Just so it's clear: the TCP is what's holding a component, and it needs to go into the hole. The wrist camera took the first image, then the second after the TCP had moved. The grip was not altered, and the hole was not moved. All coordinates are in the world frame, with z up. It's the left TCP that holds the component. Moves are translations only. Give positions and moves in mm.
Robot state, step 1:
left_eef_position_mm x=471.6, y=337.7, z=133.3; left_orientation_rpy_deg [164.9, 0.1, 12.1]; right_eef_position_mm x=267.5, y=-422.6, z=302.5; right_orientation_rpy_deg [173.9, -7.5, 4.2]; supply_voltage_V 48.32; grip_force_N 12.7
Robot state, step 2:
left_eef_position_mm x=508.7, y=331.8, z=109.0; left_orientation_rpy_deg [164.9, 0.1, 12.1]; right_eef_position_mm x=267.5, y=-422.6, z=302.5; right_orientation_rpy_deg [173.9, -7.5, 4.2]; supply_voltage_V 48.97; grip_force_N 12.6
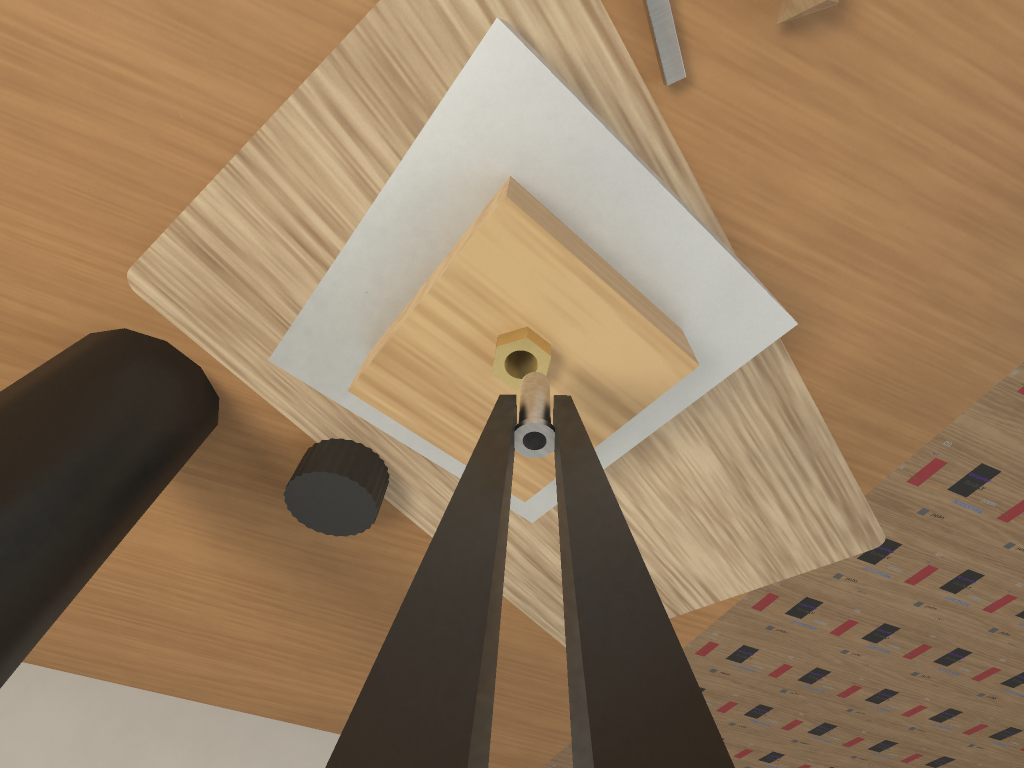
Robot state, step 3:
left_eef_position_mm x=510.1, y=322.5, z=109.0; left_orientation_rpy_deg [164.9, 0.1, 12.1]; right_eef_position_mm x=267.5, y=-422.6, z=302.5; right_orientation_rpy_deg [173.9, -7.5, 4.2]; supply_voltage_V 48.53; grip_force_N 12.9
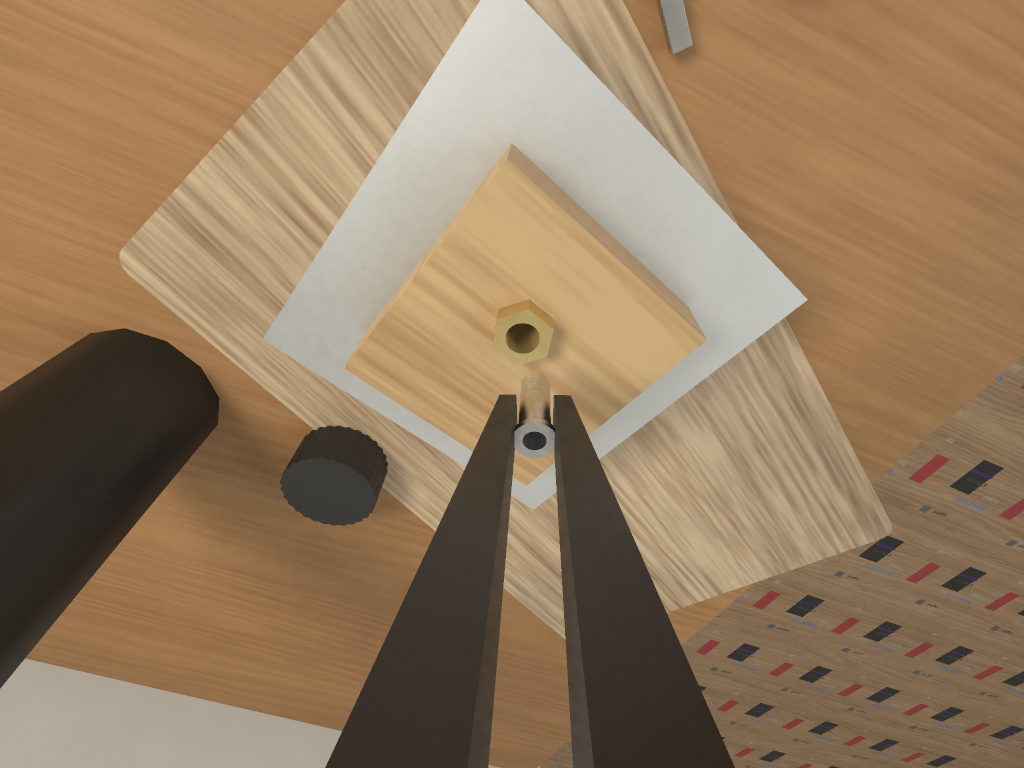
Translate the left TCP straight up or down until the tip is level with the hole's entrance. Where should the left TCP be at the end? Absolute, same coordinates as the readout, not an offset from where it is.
x=510.1, y=322.5, z=94.3
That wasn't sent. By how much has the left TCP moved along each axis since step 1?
x=38.5, y=-15.2, z=-24.3
